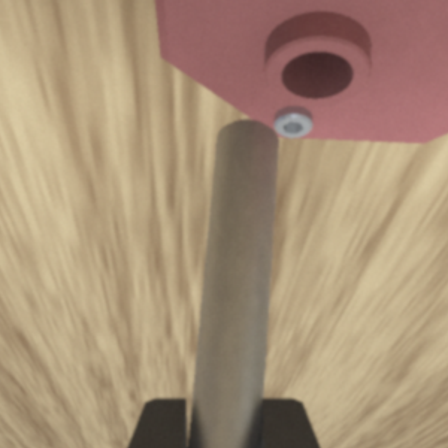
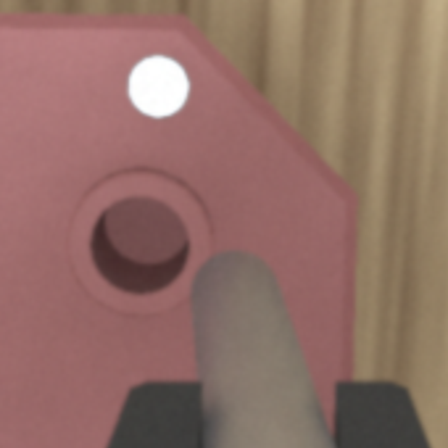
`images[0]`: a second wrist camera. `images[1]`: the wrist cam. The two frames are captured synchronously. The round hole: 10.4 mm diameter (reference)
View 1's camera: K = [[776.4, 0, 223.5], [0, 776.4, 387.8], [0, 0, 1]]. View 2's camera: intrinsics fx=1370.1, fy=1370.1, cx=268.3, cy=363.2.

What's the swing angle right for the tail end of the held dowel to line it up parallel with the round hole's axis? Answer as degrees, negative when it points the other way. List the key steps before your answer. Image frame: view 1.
Tip at (248, 134)
30 mm back along its center line: (232, 334)
If it were straight, that would be at (240, 341)
The difference has a component of 6.5 px left
At about 8.0 px/mm, that's 6.5 / 8.0 = 0.8 mm
Its tail end leans asin(0.8 / 30) = 2° that way, so its tip points right
So: 2
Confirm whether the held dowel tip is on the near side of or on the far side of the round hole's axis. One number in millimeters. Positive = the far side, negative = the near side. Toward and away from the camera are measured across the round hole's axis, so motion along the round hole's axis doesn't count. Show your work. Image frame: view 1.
Tip at (248, 134), round hole at (317, 76)
Gap along the axis ≈ 11.9 mm
Pushed straight in, it lands at (251, 60)
Its miss has a component of 15.8 px to the near side
Scale that way ≈ 4.71 px/mm
Offset = 15.8 / 4.71 = 3.4 mm
So: -3.4
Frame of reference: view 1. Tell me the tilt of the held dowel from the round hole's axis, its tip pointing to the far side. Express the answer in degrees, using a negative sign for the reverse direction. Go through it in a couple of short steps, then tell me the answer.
Tip at (248, 134)
30 mm back along its center line: (232, 334)
If it were straight, that would be at (240, 341)
The difference has a component of 5.8 px to the near side
At about 2.73 px/mm, that's 5.8 / 2.73 = 2.1 mm
Its tail end leans asin(2.1 / 30) = 4° that way, so its tip points to the far side
So: 4
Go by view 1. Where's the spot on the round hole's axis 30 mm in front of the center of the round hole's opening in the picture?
(314, 267)
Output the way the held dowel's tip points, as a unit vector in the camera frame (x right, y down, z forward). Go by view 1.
[0.07, -0.94, 0.34]
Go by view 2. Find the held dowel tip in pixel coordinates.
(234, 290)
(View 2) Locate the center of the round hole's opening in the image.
(140, 245)
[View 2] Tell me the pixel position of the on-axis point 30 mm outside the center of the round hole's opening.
(122, 295)
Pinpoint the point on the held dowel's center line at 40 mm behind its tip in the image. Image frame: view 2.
(263, 429)
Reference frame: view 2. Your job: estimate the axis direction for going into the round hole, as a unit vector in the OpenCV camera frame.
[-0.04, -0.22, 0.97]
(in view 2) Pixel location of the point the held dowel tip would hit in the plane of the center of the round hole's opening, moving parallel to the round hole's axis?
(232, 271)
